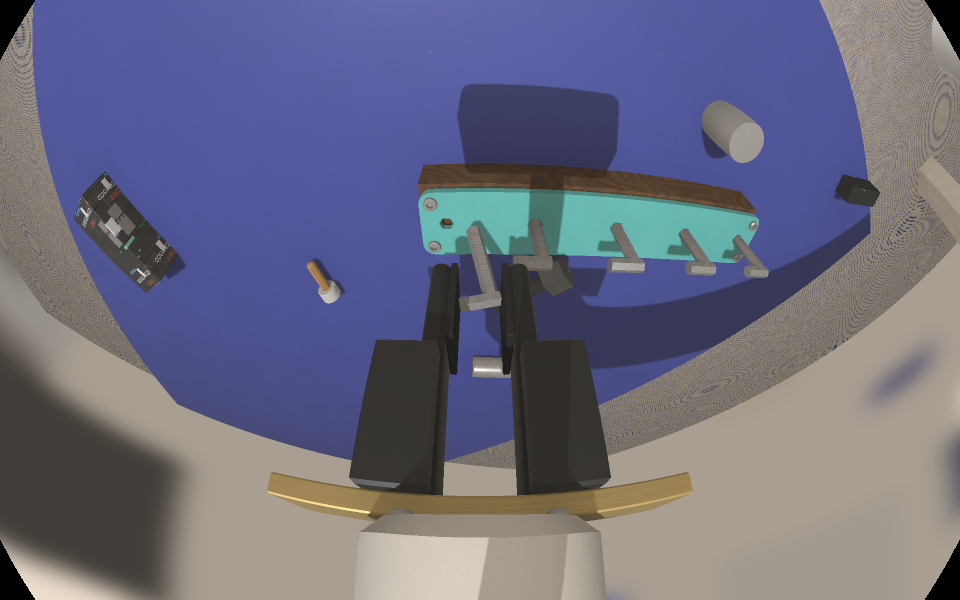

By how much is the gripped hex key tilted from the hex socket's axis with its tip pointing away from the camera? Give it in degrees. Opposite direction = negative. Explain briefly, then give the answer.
Tip at (472, 229)
30 mm back along its center line: (488, 286)
If it were straight, that would be at (471, 275)
The difference has a component of 12.9 px further from the camera
At about 1.93 px/mm, that's 12.9 / 1.93 = 6.7 mm
Its back end leans asin(6.7 / 30) = 13° that way, so its tip points nearer to the camera
=> -13
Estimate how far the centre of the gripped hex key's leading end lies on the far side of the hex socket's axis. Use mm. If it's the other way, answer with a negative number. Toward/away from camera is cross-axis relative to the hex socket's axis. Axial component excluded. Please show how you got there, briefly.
Tip at (472, 229), hex socket at (446, 224)
Gap along the axis ≈ 9.8 mm
Pushed straight in, it lands at (473, 217)
Its miss has a component of 8.9 px nearer to the camera
Scale that way ≈ 1.79 px/mm
Offset = 8.9 / 1.79 = 5.0 mm
=> -5.0
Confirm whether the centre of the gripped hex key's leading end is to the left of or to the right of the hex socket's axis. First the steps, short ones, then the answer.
Tip at (472, 229), hex socket at (446, 224)
Gap along the axis ≈ 9.8 mm
Pushed straight in, it lands at (473, 217)
Its miss has a component of 26.0 px to the right
Scale that way ≈ 2.15 px/mm
Offset = 26.0 / 2.15 = 12.1 mm
=> Right
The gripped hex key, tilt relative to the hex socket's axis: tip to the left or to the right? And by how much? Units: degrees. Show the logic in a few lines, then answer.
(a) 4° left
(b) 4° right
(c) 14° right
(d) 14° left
Tip at (472, 229)
30 mm back along its center line: (488, 286)
If it were straight, that would be at (471, 275)
The difference has a component of 18.9 px to the right
At about 2.63 px/mm, that's 18.9 / 2.63 = 7.2 mm
Its back end leans asin(7.2 / 30) = 14° that way, so its tip points to the left
=> d
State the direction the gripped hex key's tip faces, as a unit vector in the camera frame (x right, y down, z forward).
[-0.21, -0.85, 0.47]
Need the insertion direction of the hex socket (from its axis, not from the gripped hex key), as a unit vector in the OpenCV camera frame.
[0.00, -0.72, 0.69]
